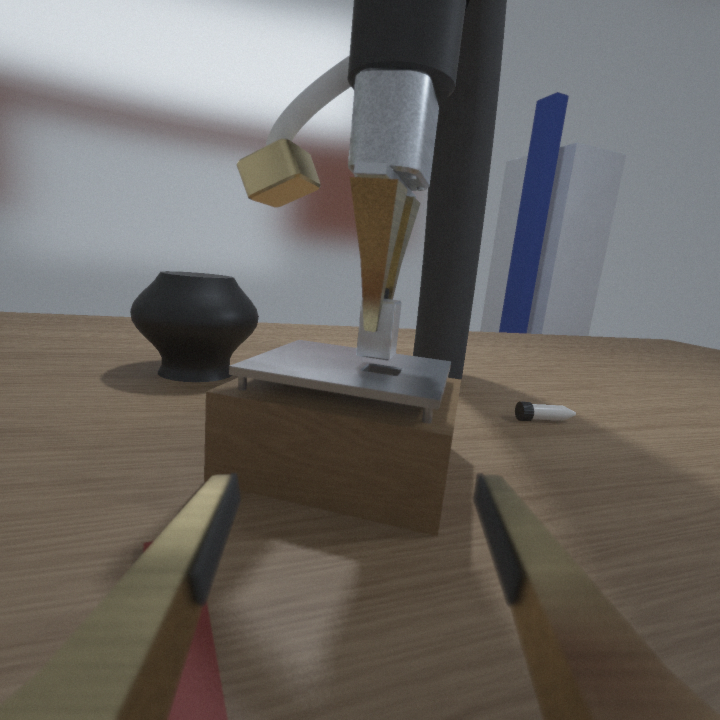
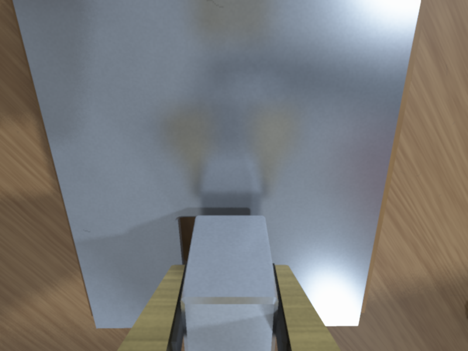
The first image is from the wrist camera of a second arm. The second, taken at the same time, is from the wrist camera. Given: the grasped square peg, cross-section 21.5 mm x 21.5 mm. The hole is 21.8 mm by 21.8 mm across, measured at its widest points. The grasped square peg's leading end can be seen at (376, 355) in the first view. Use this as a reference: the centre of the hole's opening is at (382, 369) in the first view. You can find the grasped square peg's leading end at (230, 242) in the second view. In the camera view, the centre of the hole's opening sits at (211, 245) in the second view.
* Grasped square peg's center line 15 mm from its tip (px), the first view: (378, 332)
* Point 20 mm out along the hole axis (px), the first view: (385, 337)
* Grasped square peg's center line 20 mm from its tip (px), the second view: (230, 287)
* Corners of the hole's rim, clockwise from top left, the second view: (177, 218), (242, 218), (242, 269), (182, 270)
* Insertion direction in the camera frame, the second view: [0.00, -0.43, 0.90]
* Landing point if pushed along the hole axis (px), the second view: (230, 230)
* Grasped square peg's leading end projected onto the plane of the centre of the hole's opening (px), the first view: (375, 365)

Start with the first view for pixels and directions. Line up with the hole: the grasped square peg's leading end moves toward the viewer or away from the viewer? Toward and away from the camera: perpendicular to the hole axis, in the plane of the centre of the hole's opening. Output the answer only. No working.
Toward

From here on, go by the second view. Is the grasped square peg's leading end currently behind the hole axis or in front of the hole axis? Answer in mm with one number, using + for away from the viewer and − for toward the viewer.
-6.5
